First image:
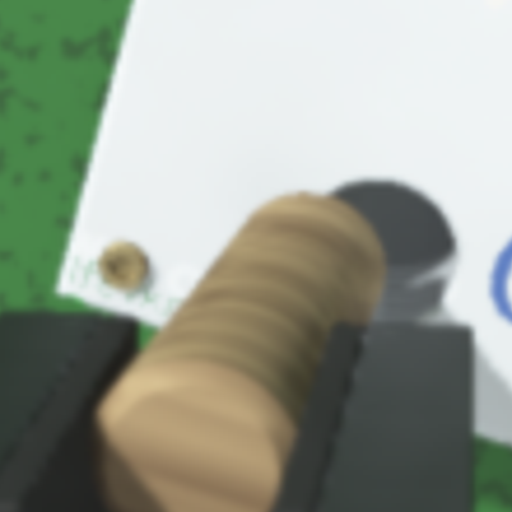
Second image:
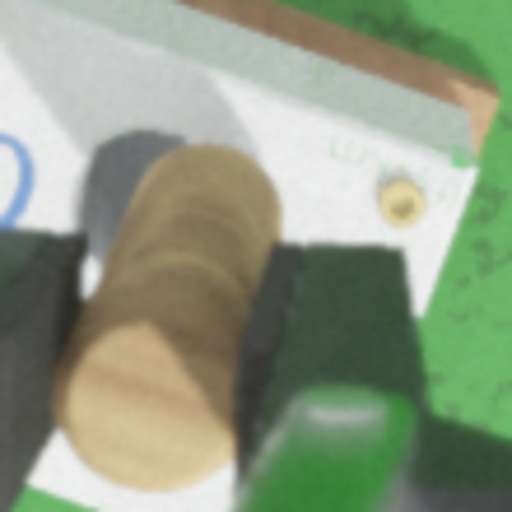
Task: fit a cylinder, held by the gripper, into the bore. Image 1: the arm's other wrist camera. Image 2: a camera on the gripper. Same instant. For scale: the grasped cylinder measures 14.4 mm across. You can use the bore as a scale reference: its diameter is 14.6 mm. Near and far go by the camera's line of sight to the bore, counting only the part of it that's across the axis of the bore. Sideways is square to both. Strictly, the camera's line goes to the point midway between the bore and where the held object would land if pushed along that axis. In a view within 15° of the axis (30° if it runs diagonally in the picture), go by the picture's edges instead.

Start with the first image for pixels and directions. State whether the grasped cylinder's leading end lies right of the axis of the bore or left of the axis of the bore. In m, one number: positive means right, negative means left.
-0.006
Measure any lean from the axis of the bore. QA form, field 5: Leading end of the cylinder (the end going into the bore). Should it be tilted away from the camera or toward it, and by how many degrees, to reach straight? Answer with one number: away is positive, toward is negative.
-2°
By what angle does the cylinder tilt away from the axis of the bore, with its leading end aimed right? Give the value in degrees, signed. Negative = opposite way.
+2
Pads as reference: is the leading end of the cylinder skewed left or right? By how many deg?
1° right
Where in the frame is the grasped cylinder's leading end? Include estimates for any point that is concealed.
(310, 263)
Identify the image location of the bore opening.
(381, 256)
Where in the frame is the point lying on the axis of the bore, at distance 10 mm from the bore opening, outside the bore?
(369, 290)
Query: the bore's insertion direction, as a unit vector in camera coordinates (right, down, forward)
[0.01, -0.39, 0.92]
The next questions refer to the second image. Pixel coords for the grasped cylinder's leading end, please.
(209, 214)
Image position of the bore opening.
(144, 207)
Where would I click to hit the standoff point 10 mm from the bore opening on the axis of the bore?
(130, 231)
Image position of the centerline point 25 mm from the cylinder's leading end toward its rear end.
(185, 293)
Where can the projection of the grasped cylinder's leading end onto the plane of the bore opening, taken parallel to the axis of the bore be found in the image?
(211, 209)
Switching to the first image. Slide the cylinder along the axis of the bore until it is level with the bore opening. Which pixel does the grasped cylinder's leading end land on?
(314, 255)
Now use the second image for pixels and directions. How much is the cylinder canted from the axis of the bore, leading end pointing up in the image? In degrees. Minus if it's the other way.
+3
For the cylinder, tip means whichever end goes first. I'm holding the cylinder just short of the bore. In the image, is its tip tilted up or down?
Up
